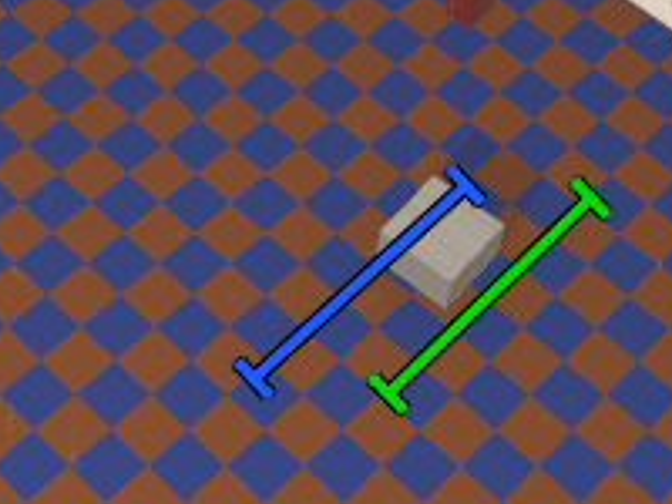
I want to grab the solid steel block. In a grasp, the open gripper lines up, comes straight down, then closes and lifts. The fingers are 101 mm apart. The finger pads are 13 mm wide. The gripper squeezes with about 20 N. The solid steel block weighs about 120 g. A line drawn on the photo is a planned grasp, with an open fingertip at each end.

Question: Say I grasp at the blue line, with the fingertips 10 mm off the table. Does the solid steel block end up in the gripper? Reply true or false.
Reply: true
